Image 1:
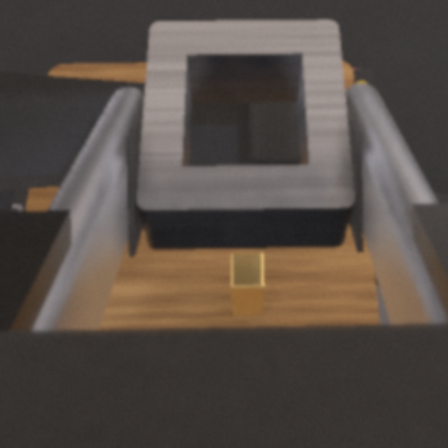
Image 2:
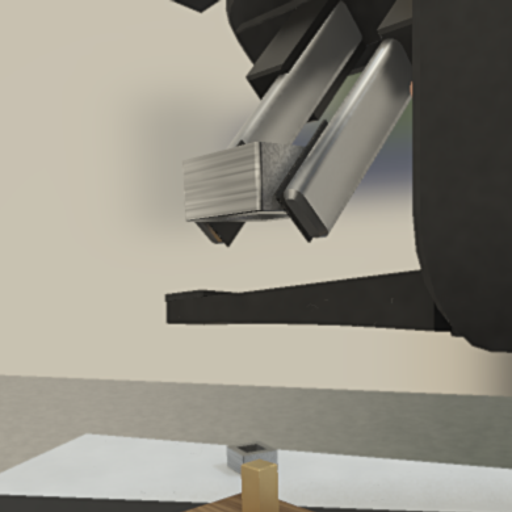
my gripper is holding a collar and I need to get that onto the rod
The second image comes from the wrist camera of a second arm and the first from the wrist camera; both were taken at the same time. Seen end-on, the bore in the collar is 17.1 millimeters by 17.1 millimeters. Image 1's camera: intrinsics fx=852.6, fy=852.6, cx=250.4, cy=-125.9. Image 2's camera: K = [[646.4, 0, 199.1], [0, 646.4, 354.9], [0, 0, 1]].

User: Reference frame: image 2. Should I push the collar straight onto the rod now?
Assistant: Yes. It's lined up and straight, so guide it straight on.
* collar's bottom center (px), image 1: (245, 153)
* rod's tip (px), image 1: (247, 269)
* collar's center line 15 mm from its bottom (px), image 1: (245, 107)
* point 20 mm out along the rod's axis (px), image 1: (246, 235)
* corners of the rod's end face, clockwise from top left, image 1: (233, 254), (261, 254), (261, 284), (233, 284)
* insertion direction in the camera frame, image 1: [0.00, 0.68, 0.74]
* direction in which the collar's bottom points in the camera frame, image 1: [-0.01, 0.68, 0.74]
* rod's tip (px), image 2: (259, 463)
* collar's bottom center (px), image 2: (261, 217)
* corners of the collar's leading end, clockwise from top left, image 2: (183, 221), (259, 211), (342, 212), (263, 222)
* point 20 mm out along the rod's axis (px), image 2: (257, 389)
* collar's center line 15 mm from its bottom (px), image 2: (259, 156)
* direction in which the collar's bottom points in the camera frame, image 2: [0.05, 0.99, 0.14]
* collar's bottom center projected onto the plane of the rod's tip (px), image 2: (268, 460)
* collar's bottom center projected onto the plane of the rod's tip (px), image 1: (247, 286)
